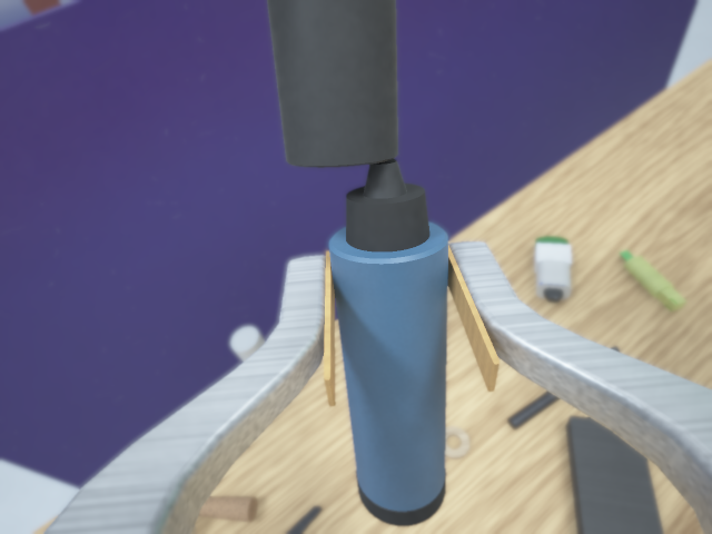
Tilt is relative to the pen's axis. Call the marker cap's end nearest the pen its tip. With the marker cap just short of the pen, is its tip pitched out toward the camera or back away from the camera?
Out toward the camera
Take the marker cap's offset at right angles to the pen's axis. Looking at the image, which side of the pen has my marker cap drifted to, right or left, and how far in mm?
Left, 7 mm
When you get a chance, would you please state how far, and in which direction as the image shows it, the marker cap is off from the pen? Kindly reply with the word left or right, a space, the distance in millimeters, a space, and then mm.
left 7 mm
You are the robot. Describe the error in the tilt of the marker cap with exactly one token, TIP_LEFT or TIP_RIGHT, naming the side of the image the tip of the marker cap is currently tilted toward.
TIP_LEFT
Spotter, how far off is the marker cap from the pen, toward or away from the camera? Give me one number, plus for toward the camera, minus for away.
-2 mm
